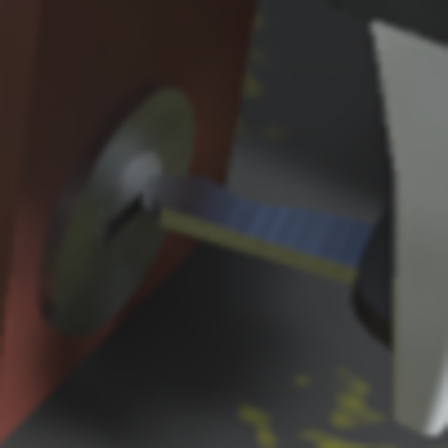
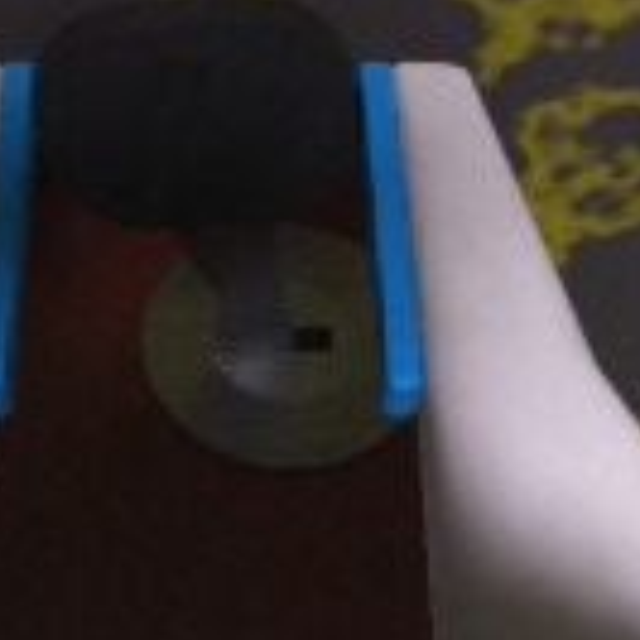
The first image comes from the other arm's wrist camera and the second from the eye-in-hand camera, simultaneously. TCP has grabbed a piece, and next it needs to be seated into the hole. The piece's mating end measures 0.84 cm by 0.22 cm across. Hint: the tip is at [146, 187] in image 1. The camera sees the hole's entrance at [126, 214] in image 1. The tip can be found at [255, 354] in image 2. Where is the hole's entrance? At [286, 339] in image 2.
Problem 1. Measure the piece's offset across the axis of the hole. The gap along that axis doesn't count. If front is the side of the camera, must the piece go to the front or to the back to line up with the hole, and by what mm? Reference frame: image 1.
To the front, 1.2 mm.
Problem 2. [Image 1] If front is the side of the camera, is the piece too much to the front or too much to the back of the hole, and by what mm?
Too much to the back, 1.2 mm.
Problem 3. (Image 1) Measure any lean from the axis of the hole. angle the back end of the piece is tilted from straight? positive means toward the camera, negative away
-9°
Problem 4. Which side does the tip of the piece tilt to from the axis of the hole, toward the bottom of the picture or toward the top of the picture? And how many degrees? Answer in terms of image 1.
7° down
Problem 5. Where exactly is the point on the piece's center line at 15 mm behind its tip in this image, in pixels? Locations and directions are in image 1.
[280, 228]
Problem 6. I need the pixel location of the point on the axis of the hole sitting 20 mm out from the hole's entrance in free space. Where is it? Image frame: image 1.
[293, 290]
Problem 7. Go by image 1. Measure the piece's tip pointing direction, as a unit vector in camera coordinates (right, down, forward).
[-0.92, -0.27, 0.29]
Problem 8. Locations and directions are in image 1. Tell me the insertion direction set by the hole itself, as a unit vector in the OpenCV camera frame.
[-0.83, -0.35, 0.44]
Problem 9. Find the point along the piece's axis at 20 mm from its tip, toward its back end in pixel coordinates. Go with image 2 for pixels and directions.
[227, 239]
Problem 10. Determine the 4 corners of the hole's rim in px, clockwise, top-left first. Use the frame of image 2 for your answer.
[239, 327], [331, 327], [332, 352], [240, 351]
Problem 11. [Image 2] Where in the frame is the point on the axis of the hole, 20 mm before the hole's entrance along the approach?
[305, 222]
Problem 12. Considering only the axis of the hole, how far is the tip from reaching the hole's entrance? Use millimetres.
0.4 mm
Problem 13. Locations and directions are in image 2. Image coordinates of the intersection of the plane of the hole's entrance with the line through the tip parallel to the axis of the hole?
[255, 356]
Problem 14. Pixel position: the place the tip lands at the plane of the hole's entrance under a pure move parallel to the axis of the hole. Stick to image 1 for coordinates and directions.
[143, 185]
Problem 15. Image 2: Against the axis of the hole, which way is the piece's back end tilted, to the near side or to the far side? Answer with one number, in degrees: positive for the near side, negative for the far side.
2
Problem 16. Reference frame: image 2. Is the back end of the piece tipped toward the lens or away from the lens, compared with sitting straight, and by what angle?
Toward the lens, 2°
